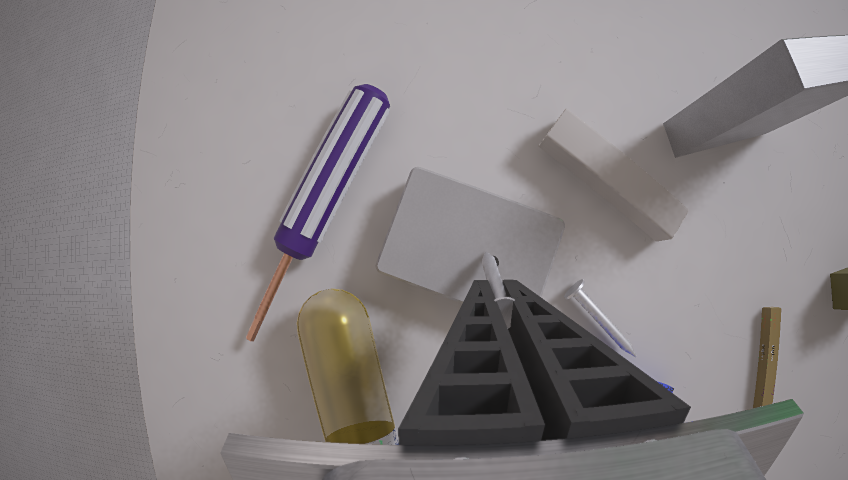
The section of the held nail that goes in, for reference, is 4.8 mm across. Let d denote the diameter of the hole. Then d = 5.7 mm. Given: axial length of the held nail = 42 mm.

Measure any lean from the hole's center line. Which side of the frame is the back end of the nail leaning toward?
Right

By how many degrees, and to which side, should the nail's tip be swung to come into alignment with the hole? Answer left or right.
2 degrees, right

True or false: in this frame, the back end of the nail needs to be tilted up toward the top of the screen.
True

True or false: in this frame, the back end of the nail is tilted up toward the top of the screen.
False

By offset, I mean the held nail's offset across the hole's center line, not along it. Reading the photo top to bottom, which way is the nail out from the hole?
Toward the top

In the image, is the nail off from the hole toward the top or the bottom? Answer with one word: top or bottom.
top

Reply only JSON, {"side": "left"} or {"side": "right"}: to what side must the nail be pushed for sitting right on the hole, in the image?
{"side": "right"}
